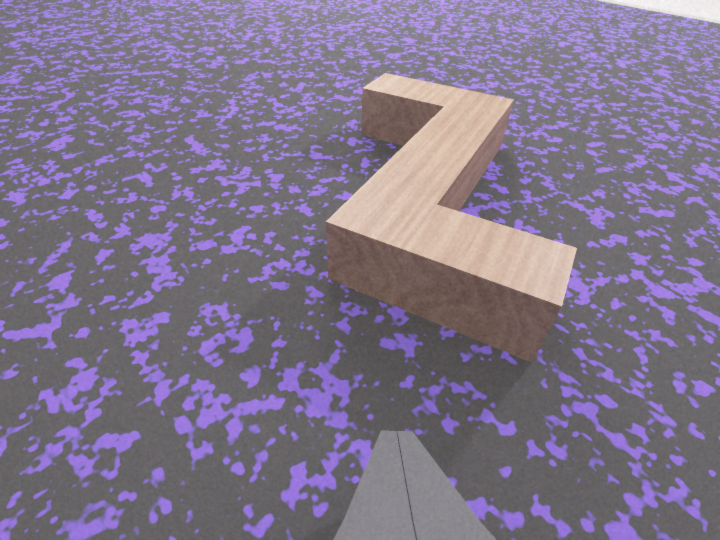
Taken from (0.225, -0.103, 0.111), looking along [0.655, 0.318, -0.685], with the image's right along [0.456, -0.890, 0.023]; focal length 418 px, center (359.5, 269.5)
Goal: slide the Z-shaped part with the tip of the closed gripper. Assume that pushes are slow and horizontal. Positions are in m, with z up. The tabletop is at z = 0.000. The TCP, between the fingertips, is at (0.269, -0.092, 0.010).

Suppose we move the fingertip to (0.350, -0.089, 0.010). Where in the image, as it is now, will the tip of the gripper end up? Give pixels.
(474, 253)

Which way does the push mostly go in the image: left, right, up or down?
up

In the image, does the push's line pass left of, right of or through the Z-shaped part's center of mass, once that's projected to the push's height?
Right of it

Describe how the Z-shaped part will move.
It slides, and turns counterclockwise by about 5° (seen from above).
